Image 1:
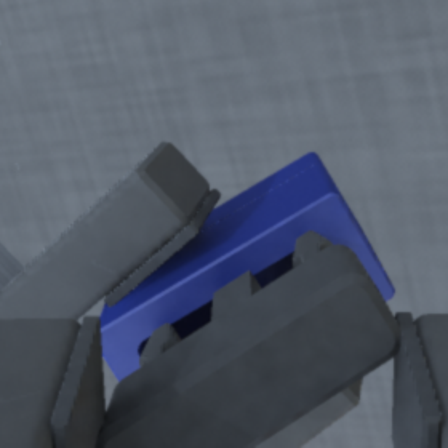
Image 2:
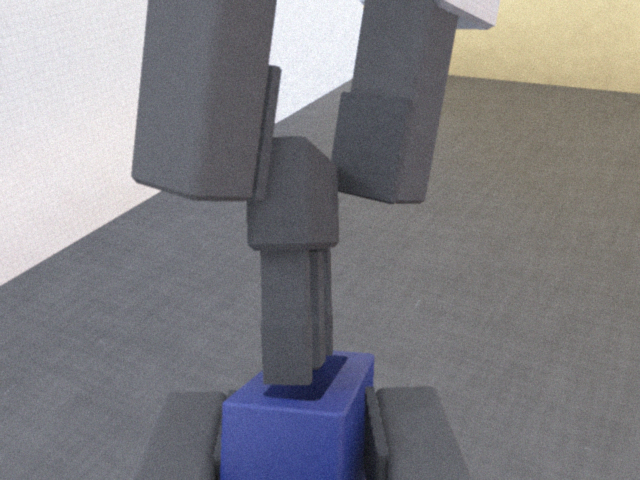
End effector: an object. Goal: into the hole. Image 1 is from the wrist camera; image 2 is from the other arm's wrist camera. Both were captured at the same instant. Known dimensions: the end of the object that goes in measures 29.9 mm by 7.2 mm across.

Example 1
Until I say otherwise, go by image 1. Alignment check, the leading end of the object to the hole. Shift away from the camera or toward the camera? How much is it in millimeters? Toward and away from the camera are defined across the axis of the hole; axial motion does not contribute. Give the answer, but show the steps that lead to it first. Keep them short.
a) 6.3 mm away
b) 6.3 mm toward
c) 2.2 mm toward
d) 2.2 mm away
Image 1: leading end at (245, 302), hole at (244, 315)
Image 2: leading end at (302, 366), hole at (311, 373)
Let g be the gap along the axis, d the offset away from image 1's camera, and s the offset to the right in image 1
s ≈ 0.3 mm
In image 1 it looks -1.8 mm out along the axis: 0.34 g + 0.94 d = -1.8
In image 2 it looks 1.1 mm out along the axis: 0.97 g - 0.15 d + 0.19 s = 1.1
Solving: g = 0.7 mm, d = -2.2 mm
So: d
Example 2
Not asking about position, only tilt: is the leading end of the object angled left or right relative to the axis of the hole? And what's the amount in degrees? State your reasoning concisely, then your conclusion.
Leading end at (245, 302)
30 mm back along its center line: (248, 373)
If it were straight, that would be at (252, 392)
The difference has a component of 2.2 px left
At about 9.09 px/mm, that's 2.2 / 9.09 = 0.2 mm
Its back end leans asin(0.2 / 30) = 0° that way
So: 0°
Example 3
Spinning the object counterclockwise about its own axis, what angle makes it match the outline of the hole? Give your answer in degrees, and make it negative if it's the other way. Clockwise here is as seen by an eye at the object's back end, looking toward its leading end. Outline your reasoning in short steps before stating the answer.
Across its leading end, its midline runs from (164, 354) to (326, 250)
Matched to the hole, that would run from (163, 351) to (327, 252)
So it's rolled about 2° counterclockwise
So: -2
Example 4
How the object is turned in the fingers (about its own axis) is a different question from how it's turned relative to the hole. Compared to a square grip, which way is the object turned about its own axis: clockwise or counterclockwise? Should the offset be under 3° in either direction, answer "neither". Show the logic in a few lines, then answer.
Across its leading end, its midline runs from (164, 354) to (326, 250)
Square in the fingers, that would run from (149, 303) to (341, 300)
So it's rolled about 32° counterclockwise
So: Counterclockwise
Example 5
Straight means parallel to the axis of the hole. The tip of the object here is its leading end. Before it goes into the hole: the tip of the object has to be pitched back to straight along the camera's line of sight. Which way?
Toward the lens
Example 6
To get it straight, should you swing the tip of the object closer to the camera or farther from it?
closer
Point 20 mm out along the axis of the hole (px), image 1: (248, 372)
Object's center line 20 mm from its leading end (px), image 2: (299, 250)
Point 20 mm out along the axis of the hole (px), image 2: (315, 255)
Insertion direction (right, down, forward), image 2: [-0.04, 1.00, 0.03]
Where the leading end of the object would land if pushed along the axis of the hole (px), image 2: (302, 371)
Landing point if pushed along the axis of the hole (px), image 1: (245, 300)
